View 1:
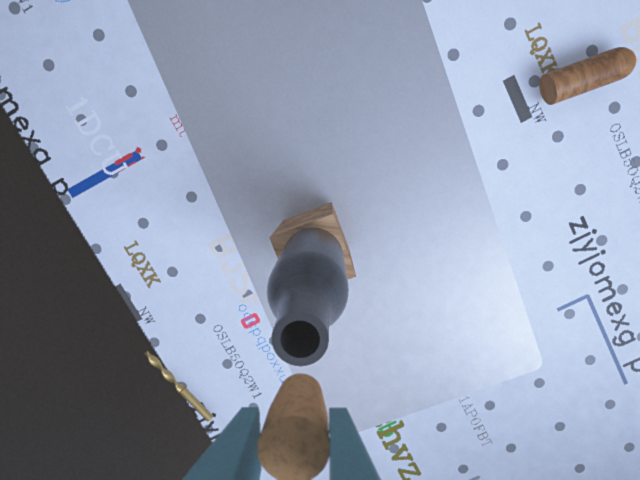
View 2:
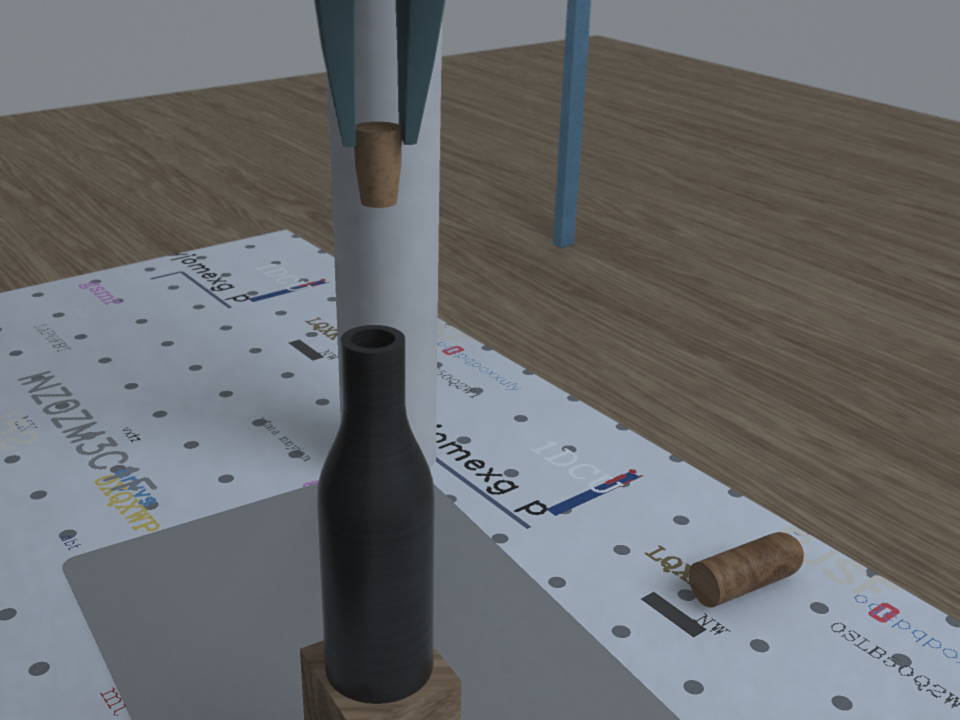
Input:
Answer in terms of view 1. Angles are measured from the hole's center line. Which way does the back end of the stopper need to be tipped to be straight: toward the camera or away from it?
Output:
The back end needs to be tipped away from the camera.
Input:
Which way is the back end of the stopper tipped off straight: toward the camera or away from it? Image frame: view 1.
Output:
The back end is tipped toward the camera.
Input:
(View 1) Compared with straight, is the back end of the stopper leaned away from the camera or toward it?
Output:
Toward the camera
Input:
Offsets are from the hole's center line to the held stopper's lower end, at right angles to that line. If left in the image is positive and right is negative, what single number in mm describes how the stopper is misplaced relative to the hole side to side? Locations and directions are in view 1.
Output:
-2.4 mm
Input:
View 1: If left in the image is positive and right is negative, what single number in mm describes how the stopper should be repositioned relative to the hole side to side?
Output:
+2.4 mm
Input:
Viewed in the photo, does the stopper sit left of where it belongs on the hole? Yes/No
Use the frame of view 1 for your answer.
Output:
No
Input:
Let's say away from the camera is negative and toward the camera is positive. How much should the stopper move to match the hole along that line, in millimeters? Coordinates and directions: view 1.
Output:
-4.6 mm
